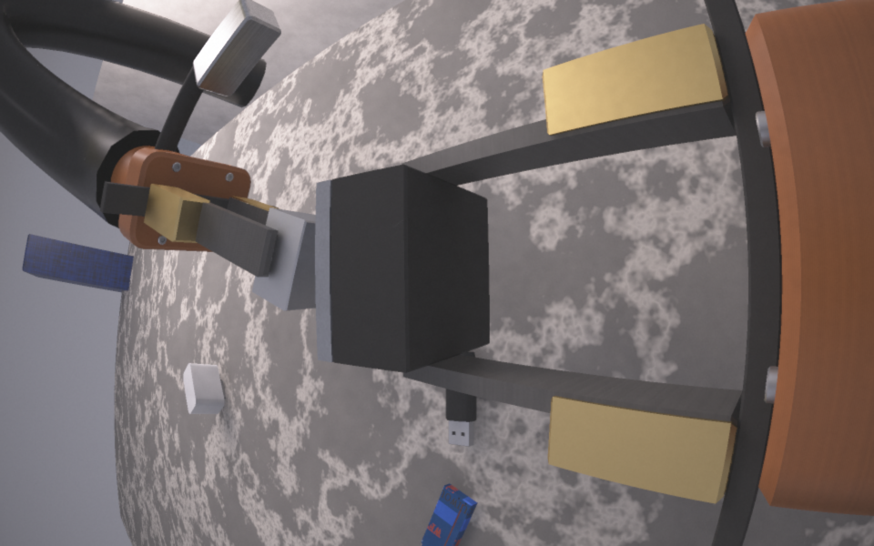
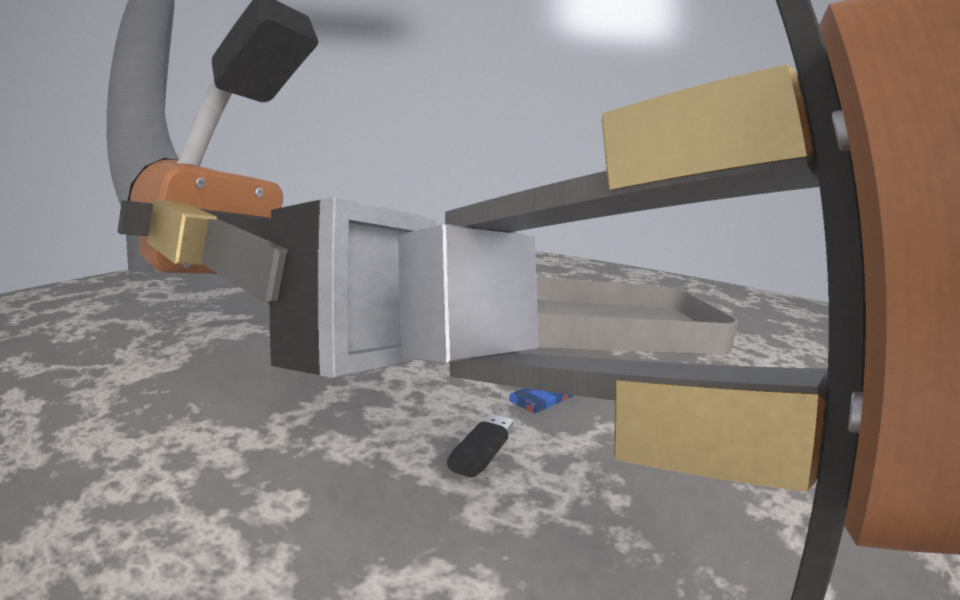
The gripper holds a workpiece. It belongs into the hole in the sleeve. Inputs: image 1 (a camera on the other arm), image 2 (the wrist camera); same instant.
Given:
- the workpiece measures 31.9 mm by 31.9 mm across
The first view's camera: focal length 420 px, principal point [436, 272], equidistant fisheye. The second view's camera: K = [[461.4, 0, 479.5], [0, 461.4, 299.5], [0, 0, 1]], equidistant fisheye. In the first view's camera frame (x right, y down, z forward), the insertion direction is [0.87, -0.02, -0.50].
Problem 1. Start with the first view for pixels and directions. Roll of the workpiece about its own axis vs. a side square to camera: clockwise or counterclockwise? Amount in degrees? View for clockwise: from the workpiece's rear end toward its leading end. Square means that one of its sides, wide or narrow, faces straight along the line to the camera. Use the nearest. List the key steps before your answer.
Across its leading end, its midline runs from [317, 307] to [337, 226]
Square to the camera, that would run from [310, 306] to [343, 228]
So it's rolled about 15° clockwise
Answer: clockwise, 15°

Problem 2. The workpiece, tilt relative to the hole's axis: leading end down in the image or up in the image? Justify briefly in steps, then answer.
Leading end at [326, 267]
20 mm back along its center line: [291, 252]
If it were straight, that would be at [291, 269]
The difference has a component of 16.9 px up in the image
At about 2.55 px/mm, that's 16.9 / 2.55 = 6.6 mm
Its rear end leans asin(6.6 / 20) = 19° that way, so its leading end points down in the image
Answer: down

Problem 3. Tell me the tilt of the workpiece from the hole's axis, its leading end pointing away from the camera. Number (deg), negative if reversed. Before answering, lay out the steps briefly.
Leading end at [326, 267]
20 mm back along its center line: [291, 252]
If it were straight, that would be at [291, 269]
The difference has a component of 1.1 px toward the camera
At about 1.91 px/mm, that's 1.1 / 1.91 = 0.6 mm
Its rear end leans asin(0.6 / 20) = 2° that way, so its leading end points away from the camera
Answer: 2

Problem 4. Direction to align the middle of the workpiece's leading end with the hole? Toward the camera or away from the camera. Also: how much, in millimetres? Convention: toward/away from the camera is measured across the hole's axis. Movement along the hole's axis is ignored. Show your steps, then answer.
The first view: leading end at [326, 267], hole at [370, 271]
The second view: leading end at [446, 295], hole at [390, 287]
Let g be the gap along the axis, d the offset away from the first view's camera, and s the offset downward in the first view
s ≈ -2.1 mm
In the first view it looks 15.8 mm out along the axis: 0.78 g - 0.63 d - 0.01 s = 15.8
In the second view it looks 2.2 mm across the axis (down is positive): 1.0 d + 0.05 s = 2.2
Solving: g = 22.1 mm, d = 2.3 mm
Answer: toward, 2.3 mm

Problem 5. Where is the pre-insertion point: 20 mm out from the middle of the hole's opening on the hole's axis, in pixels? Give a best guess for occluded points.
[326, 273]

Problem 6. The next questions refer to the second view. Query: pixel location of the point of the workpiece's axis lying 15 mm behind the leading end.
[481, 293]

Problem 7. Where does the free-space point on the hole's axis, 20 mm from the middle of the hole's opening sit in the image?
[443, 287]

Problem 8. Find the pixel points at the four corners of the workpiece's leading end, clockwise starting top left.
[398, 237], [484, 244], [487, 344], [402, 354]

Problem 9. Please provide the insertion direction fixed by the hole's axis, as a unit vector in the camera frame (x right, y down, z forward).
[-0.88, -0.01, 0.48]

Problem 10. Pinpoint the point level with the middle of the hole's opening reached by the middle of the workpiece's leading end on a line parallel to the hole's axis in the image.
[386, 294]

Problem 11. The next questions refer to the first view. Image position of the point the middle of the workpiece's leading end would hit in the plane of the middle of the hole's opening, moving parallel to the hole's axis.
[374, 265]

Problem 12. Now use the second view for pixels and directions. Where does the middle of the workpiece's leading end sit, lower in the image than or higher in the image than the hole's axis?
lower
